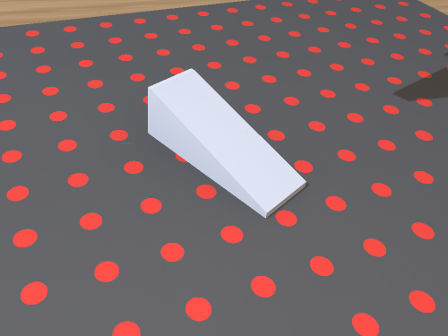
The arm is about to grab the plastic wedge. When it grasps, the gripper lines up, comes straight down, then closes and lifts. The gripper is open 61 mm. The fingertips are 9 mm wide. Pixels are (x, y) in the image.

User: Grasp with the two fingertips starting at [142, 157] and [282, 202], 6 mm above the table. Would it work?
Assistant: No
